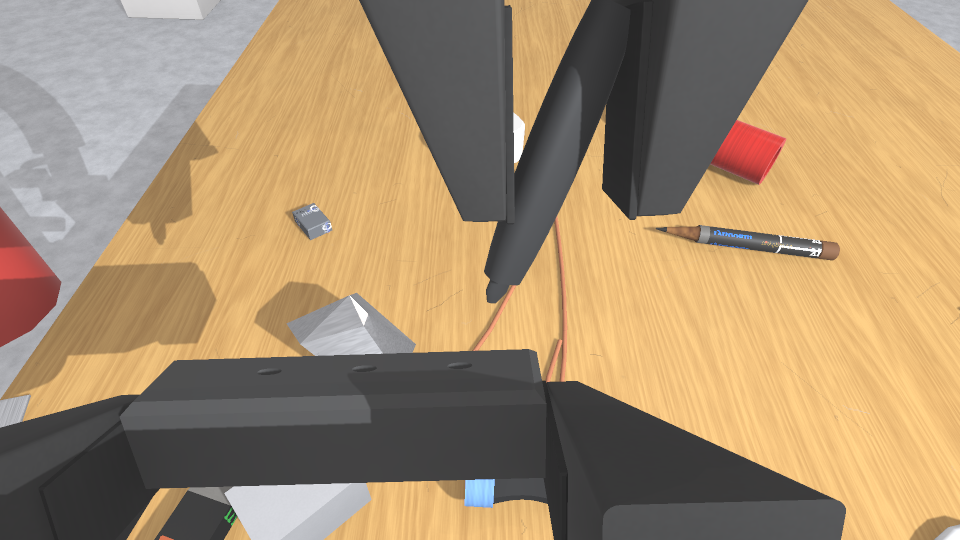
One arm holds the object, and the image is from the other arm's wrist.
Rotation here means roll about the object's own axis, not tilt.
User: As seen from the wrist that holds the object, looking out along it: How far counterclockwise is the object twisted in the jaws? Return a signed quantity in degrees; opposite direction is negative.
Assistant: 25
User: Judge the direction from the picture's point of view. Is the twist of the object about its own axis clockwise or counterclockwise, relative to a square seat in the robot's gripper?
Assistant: counterclockwise
